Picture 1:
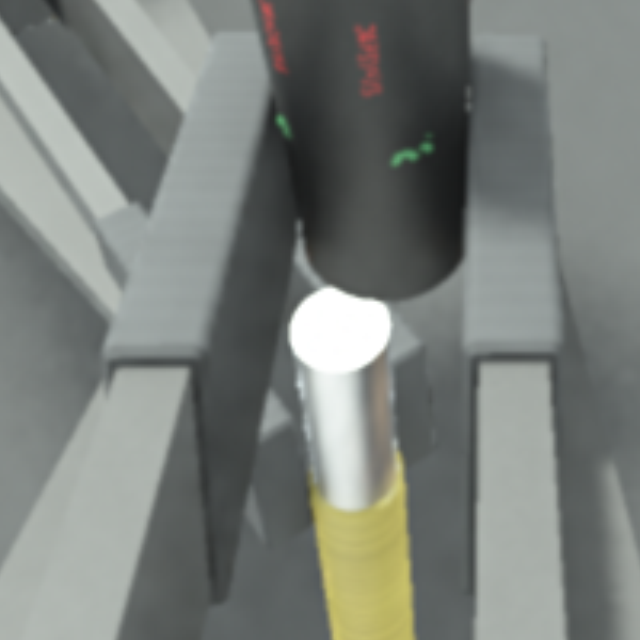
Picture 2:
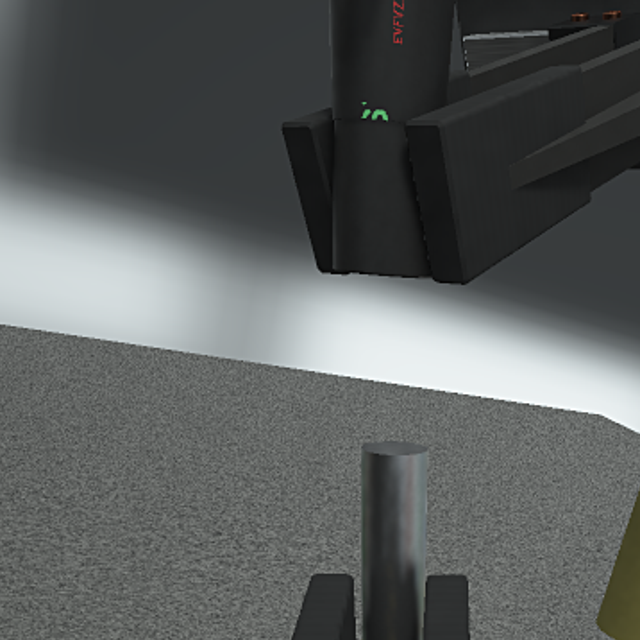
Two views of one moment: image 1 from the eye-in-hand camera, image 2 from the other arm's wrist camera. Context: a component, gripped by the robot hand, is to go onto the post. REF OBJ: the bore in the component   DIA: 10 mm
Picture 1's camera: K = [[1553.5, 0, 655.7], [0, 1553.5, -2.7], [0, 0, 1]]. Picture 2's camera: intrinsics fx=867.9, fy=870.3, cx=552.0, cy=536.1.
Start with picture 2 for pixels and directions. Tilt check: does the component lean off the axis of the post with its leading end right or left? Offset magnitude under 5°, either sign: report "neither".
neither

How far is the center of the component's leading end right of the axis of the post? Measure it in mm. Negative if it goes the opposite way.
-1.5

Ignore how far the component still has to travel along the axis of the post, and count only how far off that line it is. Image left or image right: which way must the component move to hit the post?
Image right

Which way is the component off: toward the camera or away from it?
Away from the camera, 7.8 mm.

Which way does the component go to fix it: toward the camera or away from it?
Toward the camera, 7.8 mm.
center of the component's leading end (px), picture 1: (388, 233)
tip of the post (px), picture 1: (340, 328)
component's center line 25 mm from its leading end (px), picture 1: (368, 44)
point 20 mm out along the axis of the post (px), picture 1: (327, 211)
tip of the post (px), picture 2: (394, 448)
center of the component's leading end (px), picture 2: (385, 274)
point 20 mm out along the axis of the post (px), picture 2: (396, 305)
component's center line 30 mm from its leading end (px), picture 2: (391, 41)
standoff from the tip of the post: 23.9 mm
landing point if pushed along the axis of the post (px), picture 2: (384, 437)
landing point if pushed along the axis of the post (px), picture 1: (397, 373)
